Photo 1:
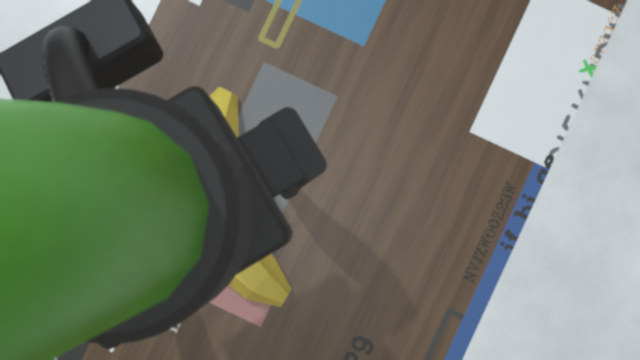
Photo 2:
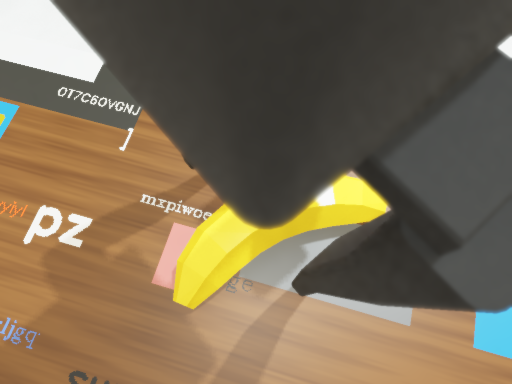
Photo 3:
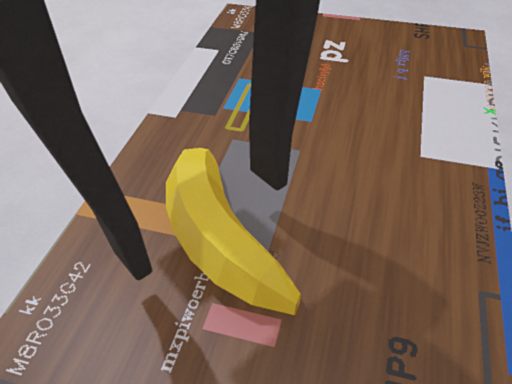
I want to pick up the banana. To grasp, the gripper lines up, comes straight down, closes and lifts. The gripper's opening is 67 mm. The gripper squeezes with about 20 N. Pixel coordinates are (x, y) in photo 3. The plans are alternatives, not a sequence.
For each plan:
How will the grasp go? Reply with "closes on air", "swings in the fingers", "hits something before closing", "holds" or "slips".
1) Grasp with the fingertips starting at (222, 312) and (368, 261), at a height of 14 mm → slips
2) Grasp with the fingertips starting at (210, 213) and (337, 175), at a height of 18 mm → hits something before closing
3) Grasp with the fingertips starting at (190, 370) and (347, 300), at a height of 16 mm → closes on air
